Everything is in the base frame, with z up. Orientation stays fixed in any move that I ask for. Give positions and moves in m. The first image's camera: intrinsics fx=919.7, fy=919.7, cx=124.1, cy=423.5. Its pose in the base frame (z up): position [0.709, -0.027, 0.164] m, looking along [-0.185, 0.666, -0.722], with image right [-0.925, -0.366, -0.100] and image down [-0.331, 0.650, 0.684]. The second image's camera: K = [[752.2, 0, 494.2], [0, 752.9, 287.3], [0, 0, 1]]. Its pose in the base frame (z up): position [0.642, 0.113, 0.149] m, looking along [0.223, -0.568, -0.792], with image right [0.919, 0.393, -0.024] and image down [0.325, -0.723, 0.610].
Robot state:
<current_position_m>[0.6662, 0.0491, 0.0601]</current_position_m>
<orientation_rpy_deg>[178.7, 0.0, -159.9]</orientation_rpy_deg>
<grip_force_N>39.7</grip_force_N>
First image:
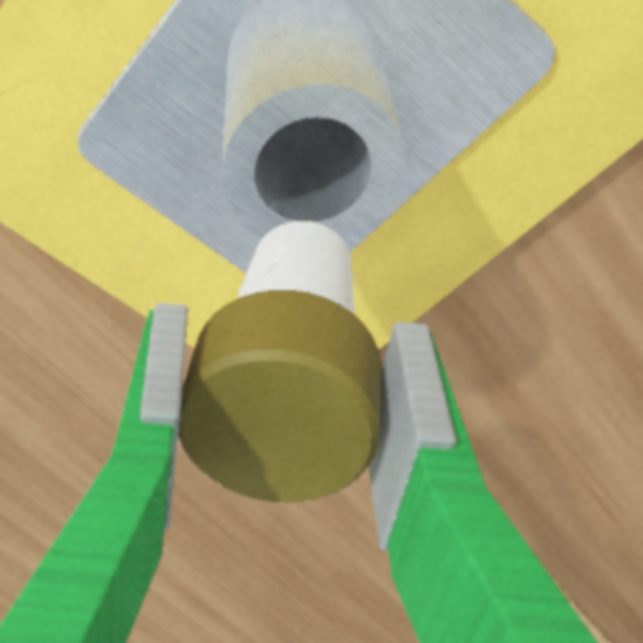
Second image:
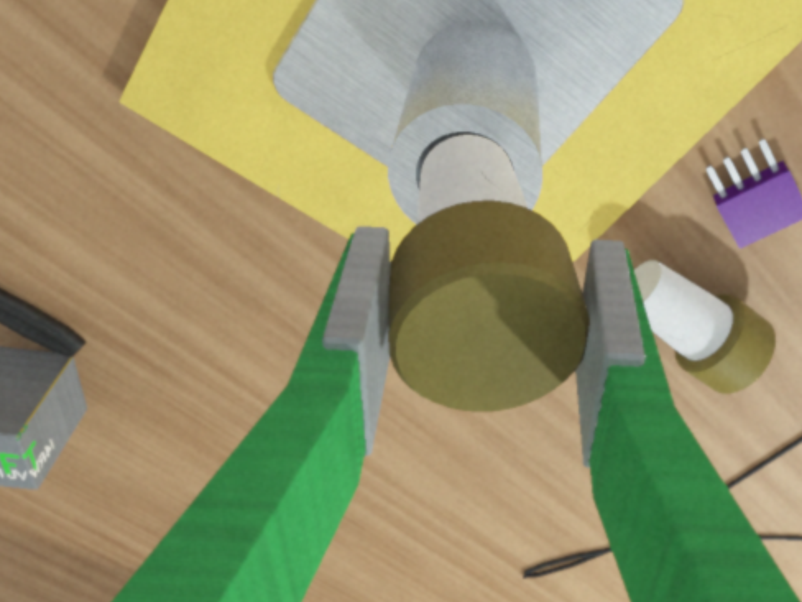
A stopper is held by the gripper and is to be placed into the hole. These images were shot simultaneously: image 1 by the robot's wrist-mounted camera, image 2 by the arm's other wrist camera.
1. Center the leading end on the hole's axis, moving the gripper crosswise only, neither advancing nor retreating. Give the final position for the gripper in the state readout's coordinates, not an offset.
[0.6685, 0.0403, 0.0601]
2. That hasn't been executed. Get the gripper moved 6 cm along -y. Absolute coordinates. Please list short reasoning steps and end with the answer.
Now at [0.6662, 0.0491, 0.0601]
Move by [0.0000, -0.0600, 0.0000]
x: 0.6662 + 0.0000 = 0.6662
y: 0.0491 - 0.0600 = -0.0109
z: 0.0601 + 0.0000 = 0.0601
Answer: [0.6662, -0.0109, 0.0601]
